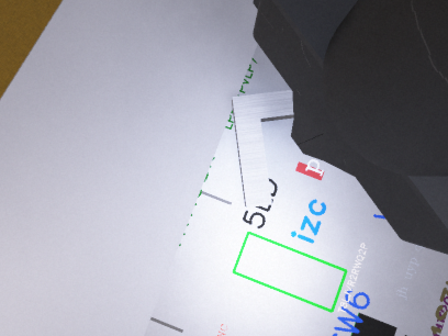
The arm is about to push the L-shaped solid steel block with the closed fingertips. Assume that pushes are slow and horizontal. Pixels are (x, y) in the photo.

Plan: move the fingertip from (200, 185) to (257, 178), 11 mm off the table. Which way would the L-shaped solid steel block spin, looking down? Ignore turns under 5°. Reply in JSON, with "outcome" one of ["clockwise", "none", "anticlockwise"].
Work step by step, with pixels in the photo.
In the photo, it goes mostly right.
The center of mass is at (271, 130).
The push's line passes below the center of mass.
Pushing right, below the center of mass, turns it counterclockwise.
Answer: {"outcome": "anticlockwise"}
